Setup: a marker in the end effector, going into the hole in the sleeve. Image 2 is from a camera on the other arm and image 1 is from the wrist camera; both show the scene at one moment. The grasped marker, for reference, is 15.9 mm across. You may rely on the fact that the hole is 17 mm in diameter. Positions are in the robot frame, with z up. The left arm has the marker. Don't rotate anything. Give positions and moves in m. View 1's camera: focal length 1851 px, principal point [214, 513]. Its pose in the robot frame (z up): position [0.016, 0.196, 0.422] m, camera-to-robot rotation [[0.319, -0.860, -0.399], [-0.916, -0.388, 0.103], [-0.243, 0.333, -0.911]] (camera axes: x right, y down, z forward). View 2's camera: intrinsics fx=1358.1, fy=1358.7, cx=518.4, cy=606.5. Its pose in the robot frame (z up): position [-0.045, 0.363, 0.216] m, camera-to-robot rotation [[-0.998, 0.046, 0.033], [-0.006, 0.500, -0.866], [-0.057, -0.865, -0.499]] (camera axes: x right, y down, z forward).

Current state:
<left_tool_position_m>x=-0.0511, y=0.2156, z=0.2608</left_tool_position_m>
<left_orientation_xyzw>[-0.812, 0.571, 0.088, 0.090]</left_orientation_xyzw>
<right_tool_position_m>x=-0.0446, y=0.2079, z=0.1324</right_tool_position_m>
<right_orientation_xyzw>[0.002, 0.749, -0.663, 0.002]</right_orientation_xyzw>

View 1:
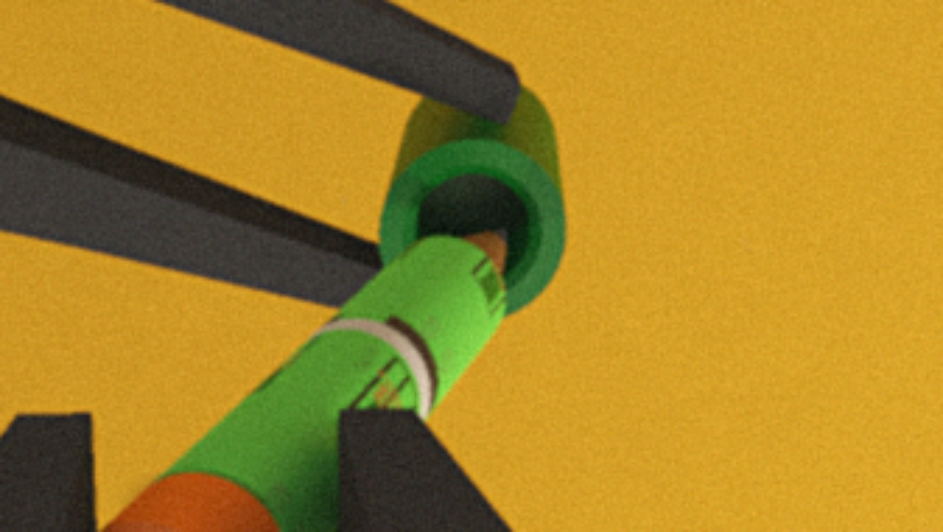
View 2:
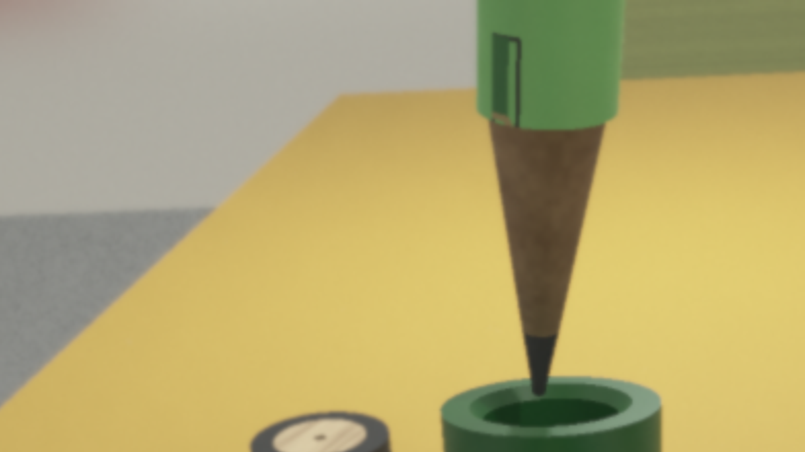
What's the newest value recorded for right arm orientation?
[0.002, 0.749, -0.663, 0.002]
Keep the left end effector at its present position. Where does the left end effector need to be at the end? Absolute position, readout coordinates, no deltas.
x=-0.0511, y=0.2156, z=0.2608
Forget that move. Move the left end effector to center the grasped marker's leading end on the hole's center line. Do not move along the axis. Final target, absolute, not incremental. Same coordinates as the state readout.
x=-0.0525, y=0.2196, z=0.2612
